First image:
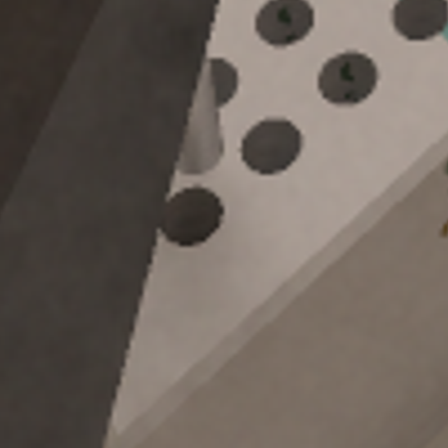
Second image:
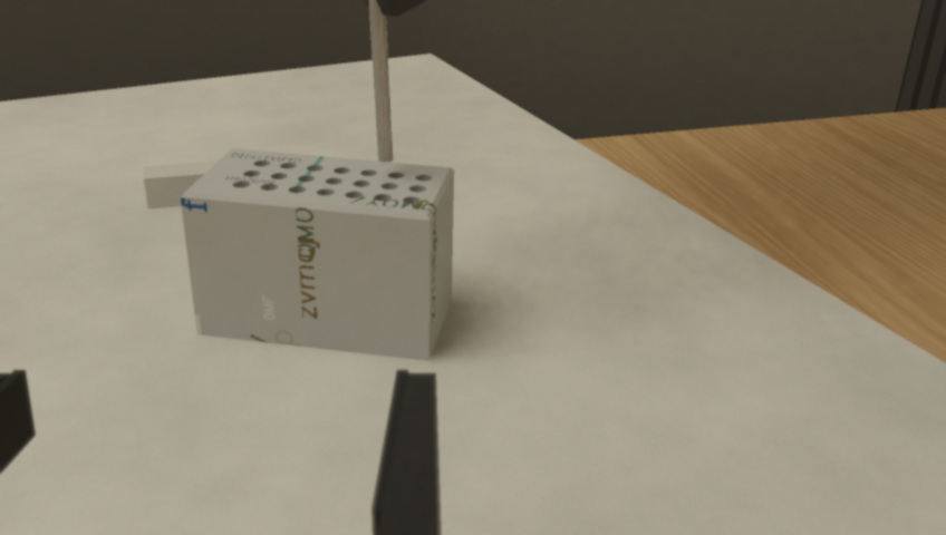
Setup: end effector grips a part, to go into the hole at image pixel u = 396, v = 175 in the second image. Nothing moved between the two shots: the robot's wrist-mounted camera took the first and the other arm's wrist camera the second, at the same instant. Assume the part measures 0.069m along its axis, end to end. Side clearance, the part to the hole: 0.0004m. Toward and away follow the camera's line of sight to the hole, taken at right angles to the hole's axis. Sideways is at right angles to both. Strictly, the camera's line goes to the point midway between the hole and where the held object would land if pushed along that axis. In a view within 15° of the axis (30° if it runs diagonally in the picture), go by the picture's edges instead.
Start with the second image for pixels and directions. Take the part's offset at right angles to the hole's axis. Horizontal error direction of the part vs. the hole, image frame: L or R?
L

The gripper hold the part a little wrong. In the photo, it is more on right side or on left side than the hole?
Left side

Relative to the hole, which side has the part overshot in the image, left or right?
Left

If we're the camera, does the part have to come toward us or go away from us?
away from us

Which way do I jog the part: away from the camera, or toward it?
away

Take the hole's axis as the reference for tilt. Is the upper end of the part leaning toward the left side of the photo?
Yes

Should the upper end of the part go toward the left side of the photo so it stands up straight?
No

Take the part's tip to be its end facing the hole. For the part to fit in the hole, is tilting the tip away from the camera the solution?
Yes
